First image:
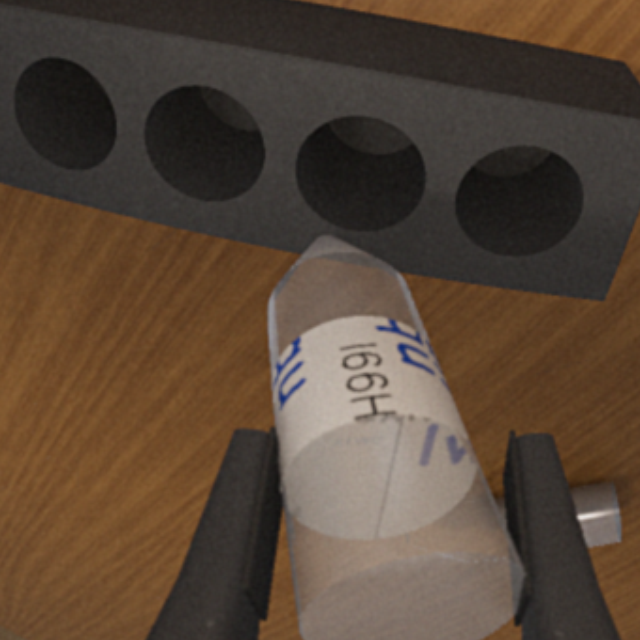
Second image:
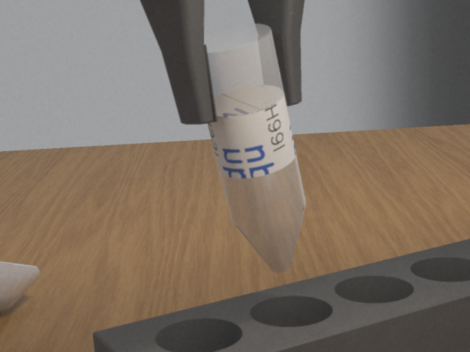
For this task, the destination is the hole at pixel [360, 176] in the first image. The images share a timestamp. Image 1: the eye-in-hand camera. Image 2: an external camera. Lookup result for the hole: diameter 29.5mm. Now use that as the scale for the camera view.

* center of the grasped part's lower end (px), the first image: [326, 248]
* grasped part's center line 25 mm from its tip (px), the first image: [340, 315]
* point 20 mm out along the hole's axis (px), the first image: [348, 224]
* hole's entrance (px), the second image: [291, 310]
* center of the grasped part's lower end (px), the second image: [281, 267]
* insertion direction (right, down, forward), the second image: [0.06, 0.97, 0.22]
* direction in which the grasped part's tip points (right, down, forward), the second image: [0.21, 0.88, 0.42]
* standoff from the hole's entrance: 1.17 cm
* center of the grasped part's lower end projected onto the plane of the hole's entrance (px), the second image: [282, 297]
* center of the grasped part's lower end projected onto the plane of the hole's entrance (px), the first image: [334, 220]
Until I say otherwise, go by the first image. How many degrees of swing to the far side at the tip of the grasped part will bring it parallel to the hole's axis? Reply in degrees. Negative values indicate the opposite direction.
-8
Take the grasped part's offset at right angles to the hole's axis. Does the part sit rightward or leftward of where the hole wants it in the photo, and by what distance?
Leftward, 3.3 mm
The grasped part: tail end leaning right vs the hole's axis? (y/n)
yes
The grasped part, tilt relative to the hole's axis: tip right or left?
left
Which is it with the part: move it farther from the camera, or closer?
Move it closer to the camera, 13.2 mm.
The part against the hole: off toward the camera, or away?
away
